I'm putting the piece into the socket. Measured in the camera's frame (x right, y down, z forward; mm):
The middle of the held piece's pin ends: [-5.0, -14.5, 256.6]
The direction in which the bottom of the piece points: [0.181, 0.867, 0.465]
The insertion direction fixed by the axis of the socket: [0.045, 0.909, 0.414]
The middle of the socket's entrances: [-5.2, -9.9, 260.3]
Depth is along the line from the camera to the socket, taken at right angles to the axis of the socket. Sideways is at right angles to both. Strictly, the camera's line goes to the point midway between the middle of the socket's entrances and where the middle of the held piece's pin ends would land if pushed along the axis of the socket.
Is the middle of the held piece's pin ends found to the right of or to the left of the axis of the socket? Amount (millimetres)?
0 mm
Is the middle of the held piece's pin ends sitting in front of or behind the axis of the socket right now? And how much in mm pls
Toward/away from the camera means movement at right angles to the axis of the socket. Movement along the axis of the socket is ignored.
1 mm in front
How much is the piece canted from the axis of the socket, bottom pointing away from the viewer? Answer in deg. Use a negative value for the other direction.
3
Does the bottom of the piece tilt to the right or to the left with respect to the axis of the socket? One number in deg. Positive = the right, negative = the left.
8
